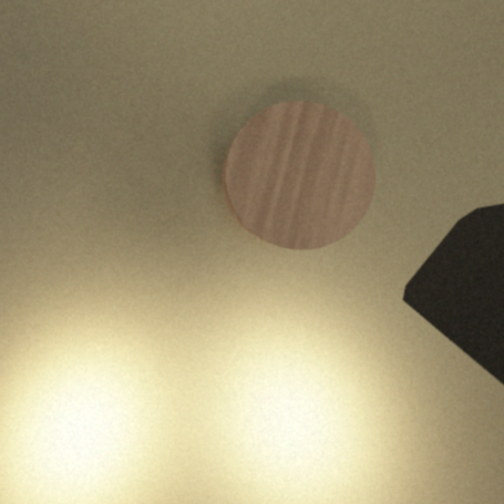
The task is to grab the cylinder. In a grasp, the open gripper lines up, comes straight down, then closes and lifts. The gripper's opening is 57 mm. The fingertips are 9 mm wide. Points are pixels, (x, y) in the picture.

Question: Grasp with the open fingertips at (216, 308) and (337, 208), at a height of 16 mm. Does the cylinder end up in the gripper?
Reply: No
